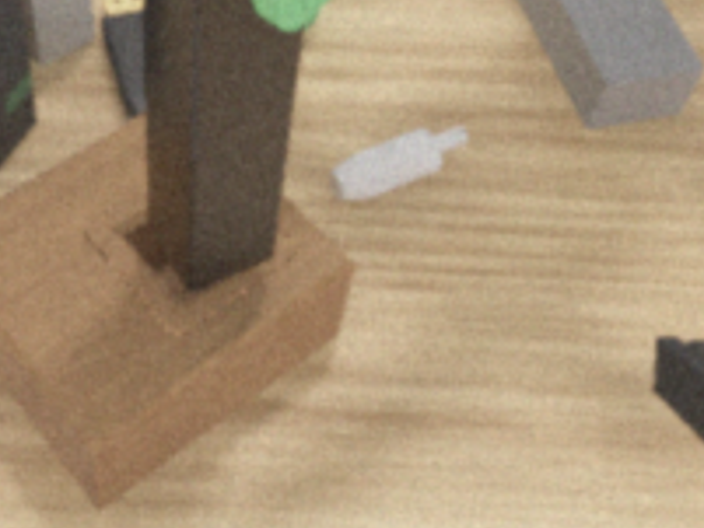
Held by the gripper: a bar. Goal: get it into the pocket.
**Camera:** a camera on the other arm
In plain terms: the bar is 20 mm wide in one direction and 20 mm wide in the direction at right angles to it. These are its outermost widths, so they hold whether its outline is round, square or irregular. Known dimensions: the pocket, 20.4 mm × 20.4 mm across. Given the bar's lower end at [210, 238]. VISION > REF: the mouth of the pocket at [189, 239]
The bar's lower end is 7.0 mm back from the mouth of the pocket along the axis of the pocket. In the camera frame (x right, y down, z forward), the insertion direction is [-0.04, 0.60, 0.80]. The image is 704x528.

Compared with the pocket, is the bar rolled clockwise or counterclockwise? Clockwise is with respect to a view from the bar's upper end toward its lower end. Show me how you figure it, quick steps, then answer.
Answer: Across its lower end, its midline runs from [166, 256] to [253, 220]
Matched to the pocket, that would run from [171, 263] to [248, 213]
So it's rolled about 11° clockwise
So: Clockwise
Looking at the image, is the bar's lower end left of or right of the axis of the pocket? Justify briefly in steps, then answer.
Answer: Lower end at [210, 238], pocket at [189, 239]
Gap along the axis ≈ 7.0 mm
Pushed straight in, it lands at [209, 256]
Its miss has a component of 20.4 px right
Scale that way ≈ 4.76 px/mm
Offset = 20.4 / 4.76 = 4.3 mm
So: Right
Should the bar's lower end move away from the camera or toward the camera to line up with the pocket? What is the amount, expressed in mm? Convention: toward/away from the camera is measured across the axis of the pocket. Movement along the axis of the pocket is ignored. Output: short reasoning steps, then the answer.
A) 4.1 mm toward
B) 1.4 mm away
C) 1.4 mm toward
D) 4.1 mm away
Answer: Lower end at [210, 238], pocket at [189, 239]
Gap along the axis ≈ 7.0 mm
Pushed straight in, it lands at [209, 256]
Its miss has a component of 16.4 px toward the camera
Scale that way ≈ 4.03 px/mm
Offset = 16.4 / 4.03 = 4.1 mm
So: D
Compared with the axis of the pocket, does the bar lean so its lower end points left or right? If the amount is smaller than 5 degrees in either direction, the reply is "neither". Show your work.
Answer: Lower end at [210, 238]
50 mm back along its center line: [218, 78]
If it were straight, that would be at [218, 78]
The difference has a component of 0.0 px left
At about 5.88 px/mm, that's 0.0 / 5.88 = 0.0 mm
Its upper end leans asin(0.0 / 50) = 0° that way
So: neither
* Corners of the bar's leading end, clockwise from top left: [145, 219], [231, 184], [277, 257], [188, 295]
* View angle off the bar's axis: 33 degrees
